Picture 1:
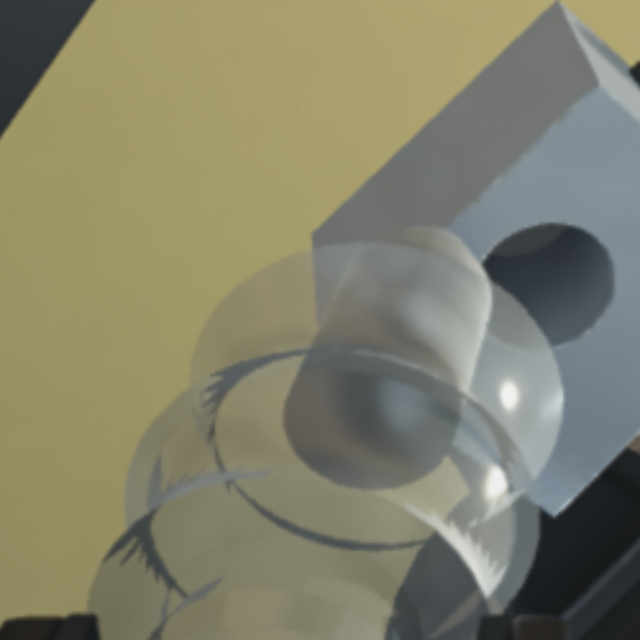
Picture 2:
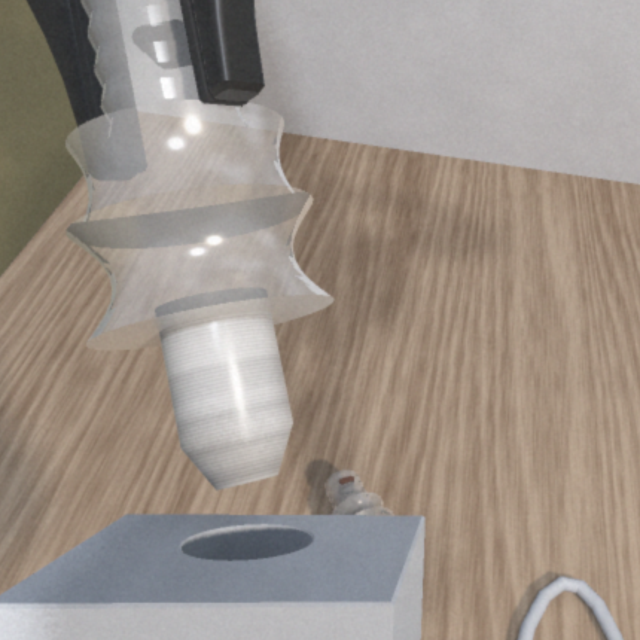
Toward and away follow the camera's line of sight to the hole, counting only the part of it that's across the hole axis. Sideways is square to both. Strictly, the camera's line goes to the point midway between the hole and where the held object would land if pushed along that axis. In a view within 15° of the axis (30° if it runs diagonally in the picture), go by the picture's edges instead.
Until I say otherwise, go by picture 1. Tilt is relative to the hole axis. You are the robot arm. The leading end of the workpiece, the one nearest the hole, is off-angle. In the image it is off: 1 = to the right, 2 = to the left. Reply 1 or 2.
1
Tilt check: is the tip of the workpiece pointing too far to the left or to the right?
right
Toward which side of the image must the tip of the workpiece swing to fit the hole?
Left
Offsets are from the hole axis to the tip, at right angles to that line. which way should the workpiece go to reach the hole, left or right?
right
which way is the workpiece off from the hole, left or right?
left
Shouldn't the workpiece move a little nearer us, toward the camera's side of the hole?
No
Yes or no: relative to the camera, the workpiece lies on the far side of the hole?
No
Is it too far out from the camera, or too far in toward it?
Too far in toward the camera, 8.8 mm.
